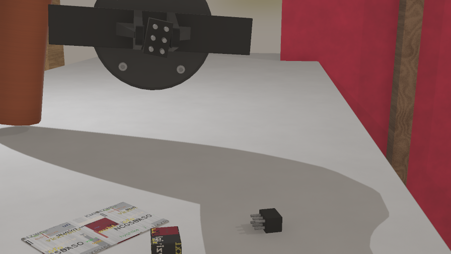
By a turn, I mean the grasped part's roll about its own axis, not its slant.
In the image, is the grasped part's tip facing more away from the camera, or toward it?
toward

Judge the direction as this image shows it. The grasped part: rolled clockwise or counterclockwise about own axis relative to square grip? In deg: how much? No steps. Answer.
9° clockwise

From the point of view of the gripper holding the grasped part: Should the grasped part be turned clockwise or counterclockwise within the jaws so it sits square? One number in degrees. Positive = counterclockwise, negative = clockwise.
-9

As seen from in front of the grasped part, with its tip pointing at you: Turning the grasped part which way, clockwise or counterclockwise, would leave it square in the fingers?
counterclockwise
